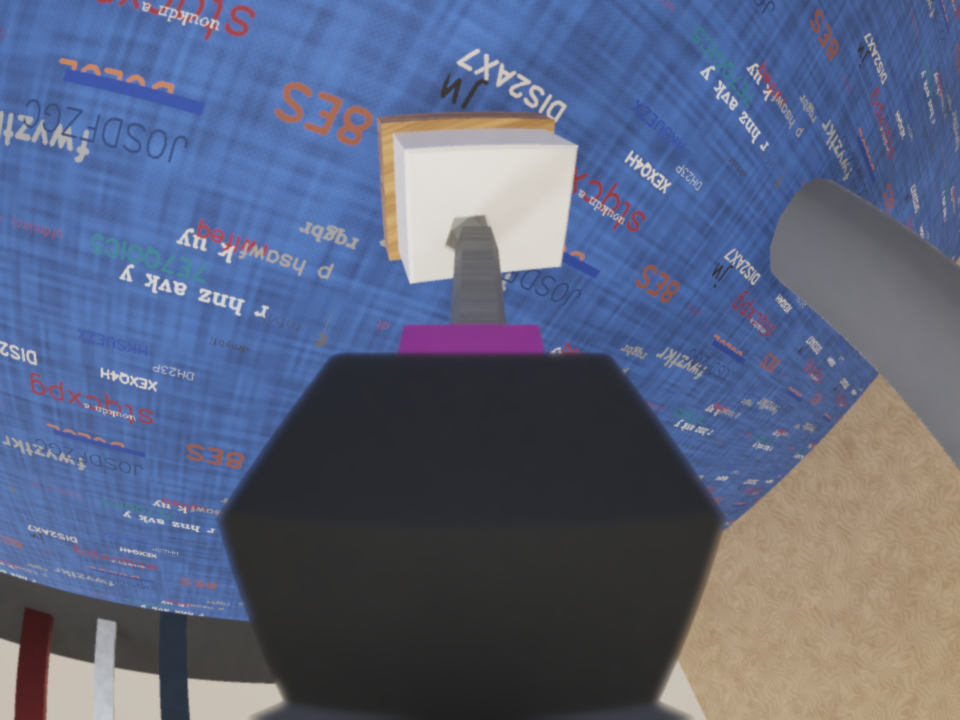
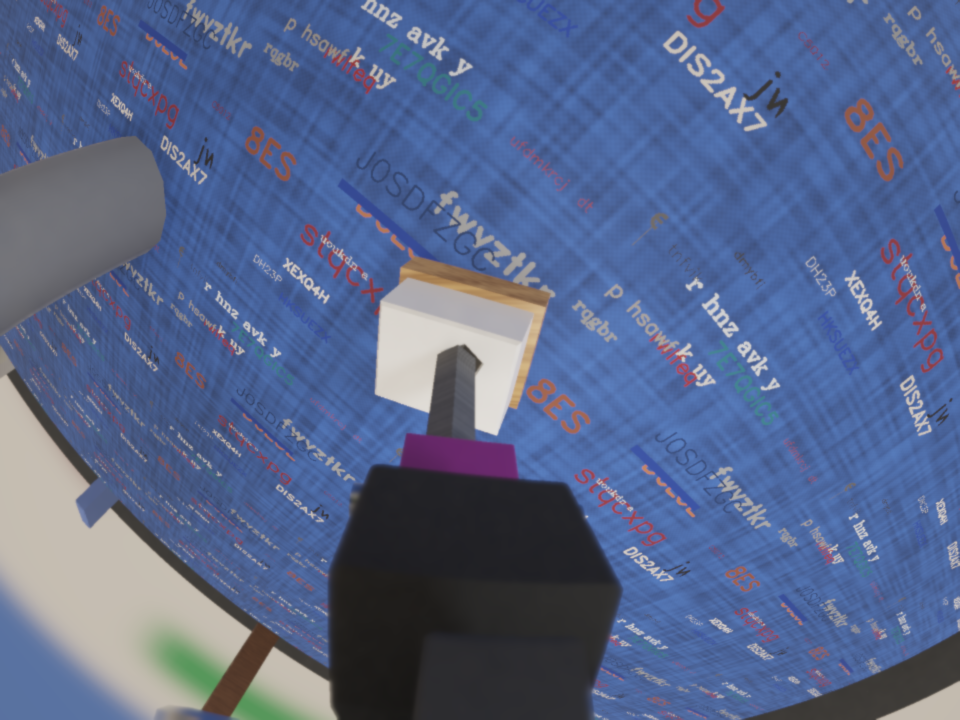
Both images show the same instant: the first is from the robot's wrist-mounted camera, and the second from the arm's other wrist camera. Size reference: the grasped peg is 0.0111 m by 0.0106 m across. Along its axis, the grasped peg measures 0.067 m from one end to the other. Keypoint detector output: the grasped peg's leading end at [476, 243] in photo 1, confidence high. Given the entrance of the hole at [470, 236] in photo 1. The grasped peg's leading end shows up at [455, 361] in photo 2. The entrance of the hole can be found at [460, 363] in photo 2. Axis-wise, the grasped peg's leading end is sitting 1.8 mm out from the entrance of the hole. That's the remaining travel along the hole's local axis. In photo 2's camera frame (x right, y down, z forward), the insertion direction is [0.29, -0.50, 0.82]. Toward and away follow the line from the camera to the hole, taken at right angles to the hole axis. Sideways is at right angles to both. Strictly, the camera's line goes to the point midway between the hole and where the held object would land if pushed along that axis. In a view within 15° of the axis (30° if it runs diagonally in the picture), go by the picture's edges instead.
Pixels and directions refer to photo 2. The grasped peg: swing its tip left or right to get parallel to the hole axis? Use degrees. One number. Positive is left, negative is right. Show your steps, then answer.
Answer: Tip at [455, 361]
30 mm back along its center line: [450, 428]
If it were straight, that would be at [415, 423]
The difference has a component of 31.8 px right
At about 4.23 px/mm, that's 31.8 / 4.23 = 7.5 mm
Its tail end leans asin(7.5 / 30) = 14° that way, so its tip points left
=> -14

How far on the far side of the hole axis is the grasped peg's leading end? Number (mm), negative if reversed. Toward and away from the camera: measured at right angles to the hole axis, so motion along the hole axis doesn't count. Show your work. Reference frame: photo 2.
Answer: Photo 2: tip at [455, 361], hole at [460, 363]
Photo 1: tip at [476, 243], hole at [470, 236]
Let g be the gap along the axis, d the offset away from photo 2's camera, and s the offset to the right in photo 2
s ≈ -1.5 mm
In photo 2 it looks 0.4 mm out along the axis: 0.58 g + 0.81 d + 0.01 s = 0.4
In photo 1 it looks 2.3 mm out along the axis: 0.49 g - 0.55 d - 0.67 s = 2.3
Solving: g = 1.8 mm, d = -0.8 mm
=> -0.8

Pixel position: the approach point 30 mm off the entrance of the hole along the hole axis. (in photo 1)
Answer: [512, 298]

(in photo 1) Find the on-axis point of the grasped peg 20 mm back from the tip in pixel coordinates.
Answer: [477, 286]

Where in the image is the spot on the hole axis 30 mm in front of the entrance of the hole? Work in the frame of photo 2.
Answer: [422, 424]

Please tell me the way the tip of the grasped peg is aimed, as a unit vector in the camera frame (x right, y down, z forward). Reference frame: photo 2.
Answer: [0.01, -0.53, 0.85]

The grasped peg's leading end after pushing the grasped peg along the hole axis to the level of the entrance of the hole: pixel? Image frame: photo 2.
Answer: [457, 358]

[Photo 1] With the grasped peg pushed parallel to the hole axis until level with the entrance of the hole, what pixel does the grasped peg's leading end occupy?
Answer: [474, 240]

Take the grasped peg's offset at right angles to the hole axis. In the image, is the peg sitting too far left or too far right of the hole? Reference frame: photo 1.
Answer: Right
